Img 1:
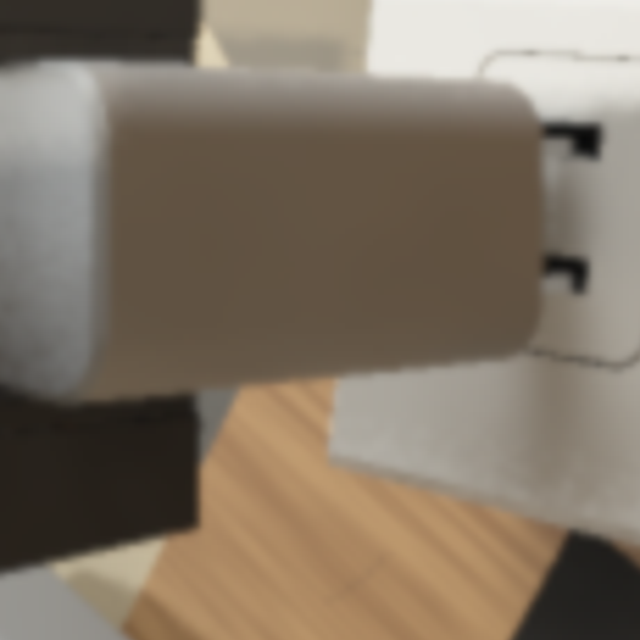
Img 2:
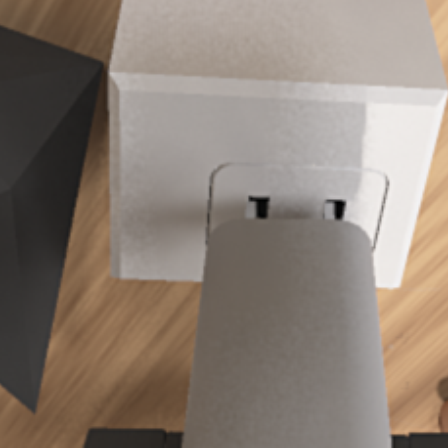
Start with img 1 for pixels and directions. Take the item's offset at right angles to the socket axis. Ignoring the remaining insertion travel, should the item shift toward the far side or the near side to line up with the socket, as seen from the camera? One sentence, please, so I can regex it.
It should shift toward the near side.
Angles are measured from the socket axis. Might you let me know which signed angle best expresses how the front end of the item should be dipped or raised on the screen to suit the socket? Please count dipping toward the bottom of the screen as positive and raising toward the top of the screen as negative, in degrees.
+3°
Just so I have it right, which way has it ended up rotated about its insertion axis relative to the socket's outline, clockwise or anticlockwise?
Anticlockwise
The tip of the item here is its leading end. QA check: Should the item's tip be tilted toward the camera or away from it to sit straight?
The tip should be tilted 7° away from the camera.
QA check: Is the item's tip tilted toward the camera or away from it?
The tip is tilted 7° toward the camera.
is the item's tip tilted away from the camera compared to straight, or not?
no
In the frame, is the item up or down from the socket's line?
It's down from the line in the frame.
